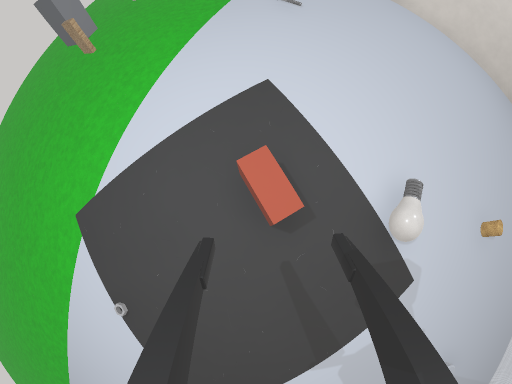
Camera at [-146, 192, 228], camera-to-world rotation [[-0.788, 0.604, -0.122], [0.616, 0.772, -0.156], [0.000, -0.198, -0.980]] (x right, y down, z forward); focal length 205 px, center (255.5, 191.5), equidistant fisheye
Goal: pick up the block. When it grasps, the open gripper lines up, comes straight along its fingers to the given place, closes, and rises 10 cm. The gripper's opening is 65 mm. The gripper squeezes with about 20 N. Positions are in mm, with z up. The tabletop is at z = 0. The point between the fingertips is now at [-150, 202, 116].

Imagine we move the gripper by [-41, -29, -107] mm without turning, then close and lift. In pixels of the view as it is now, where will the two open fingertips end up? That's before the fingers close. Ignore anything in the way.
[248, 194] and [307, 193]

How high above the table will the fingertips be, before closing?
10 mm

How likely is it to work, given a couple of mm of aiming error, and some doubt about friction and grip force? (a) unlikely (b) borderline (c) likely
c
